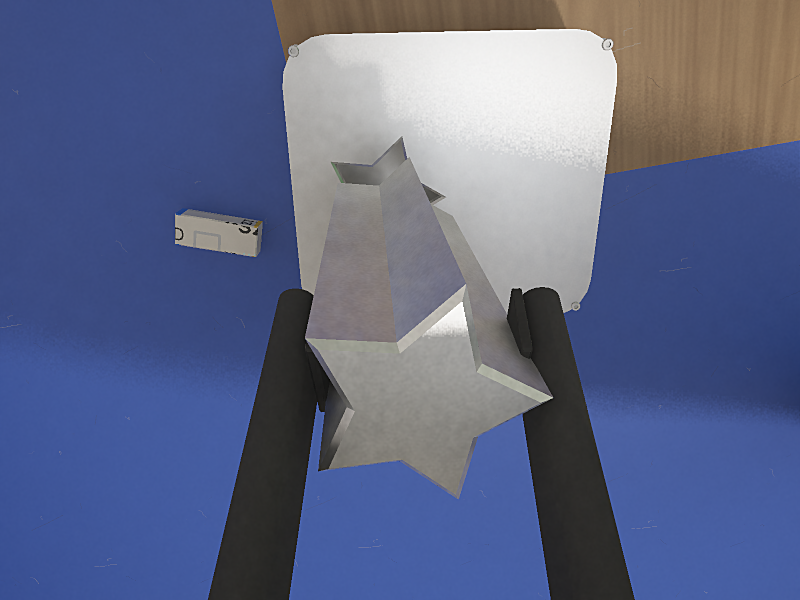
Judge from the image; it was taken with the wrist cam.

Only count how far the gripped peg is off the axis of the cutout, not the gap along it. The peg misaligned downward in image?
No
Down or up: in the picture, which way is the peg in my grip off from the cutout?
up
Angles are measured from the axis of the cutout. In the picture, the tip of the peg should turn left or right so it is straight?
right
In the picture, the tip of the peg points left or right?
left
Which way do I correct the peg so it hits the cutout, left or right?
left
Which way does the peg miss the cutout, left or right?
right
